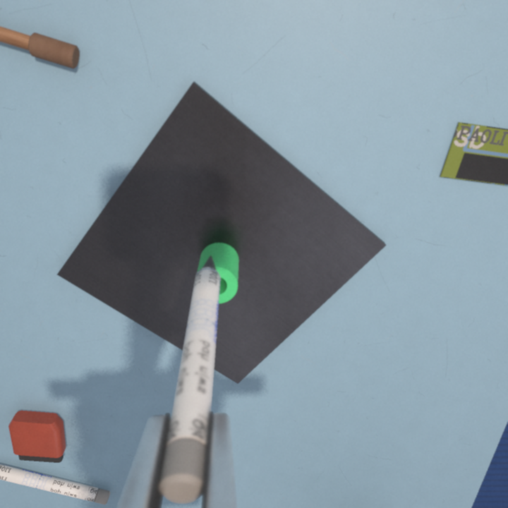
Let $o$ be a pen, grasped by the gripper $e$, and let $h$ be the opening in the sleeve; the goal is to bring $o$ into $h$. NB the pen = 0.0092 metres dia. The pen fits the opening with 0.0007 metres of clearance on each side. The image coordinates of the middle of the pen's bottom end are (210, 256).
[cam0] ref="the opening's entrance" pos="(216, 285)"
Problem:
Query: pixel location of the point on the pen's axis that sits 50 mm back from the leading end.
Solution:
(200, 336)
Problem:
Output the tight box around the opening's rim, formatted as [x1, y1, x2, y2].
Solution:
[205, 276, 227, 295]
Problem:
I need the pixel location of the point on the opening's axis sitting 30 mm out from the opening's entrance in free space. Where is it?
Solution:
(211, 323)
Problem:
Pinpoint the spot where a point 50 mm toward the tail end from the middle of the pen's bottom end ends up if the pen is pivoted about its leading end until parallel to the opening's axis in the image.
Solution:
(197, 333)
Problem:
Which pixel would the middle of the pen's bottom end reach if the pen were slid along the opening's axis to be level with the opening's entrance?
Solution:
(214, 236)
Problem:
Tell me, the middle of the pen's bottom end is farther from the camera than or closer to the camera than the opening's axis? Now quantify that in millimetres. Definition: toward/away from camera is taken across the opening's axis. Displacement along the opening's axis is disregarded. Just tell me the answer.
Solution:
closer, 26 mm
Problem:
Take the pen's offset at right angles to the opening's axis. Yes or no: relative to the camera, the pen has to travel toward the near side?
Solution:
No
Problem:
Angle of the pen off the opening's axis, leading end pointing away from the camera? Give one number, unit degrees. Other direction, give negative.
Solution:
-2
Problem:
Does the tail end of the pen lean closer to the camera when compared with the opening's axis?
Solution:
no
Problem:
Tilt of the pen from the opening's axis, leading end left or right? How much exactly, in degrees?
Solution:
left, 1°
